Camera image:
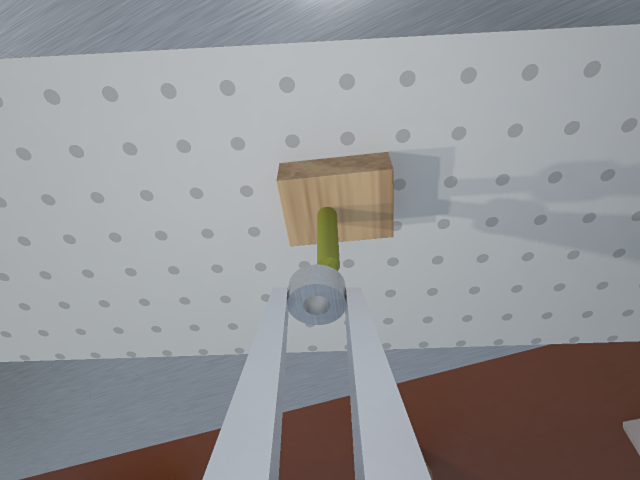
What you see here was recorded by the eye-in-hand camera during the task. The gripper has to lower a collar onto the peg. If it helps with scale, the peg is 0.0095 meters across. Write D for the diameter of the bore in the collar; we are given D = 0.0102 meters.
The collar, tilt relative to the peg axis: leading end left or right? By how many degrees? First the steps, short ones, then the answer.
Leading end at [317, 285]
10 mm back along its center line: [316, 304]
If it were straight, that would be at [316, 304]
The difference has a component of 0.3 px left
At about 2.69 px/mm, that's 0.3 / 2.69 = 0.1 mm
Its back end leans asin(0.1 / 10) = 1° that way, so its leading end points right
So: Right, 1°
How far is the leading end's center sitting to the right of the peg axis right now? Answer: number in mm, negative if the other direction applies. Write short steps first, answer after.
Leading end at [317, 285], peg at [328, 266]
Gap along the axis ≈ 10.2 mm
Pushed straight on, it lands at [317, 267]
Its miss has a component of 11.3 px left
Scale that way ≈ 2.44 px/mm
Offset = 11.3 / 2.44 = 4.6 mm
So: -4.6
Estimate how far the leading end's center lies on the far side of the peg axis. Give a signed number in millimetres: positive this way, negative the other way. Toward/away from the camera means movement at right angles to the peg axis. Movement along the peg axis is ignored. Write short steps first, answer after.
Leading end at [317, 285], peg at [328, 266]
Gap along the axis ≈ 10.2 mm
Pushed straight on, it lands at [317, 267]
Its miss has a component of 1.5 px to the far side
Scale that way ≈ 1.83 px/mm
Offset = 1.5 / 1.83 = 0.8 mm
So: +0.8
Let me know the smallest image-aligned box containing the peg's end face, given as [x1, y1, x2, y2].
[316, 257, 340, 274]
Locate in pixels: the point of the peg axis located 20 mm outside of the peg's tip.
[329, 302]
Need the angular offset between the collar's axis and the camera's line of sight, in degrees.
44°
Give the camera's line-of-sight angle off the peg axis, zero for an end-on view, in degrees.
41°
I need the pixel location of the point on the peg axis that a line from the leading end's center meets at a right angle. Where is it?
[328, 283]
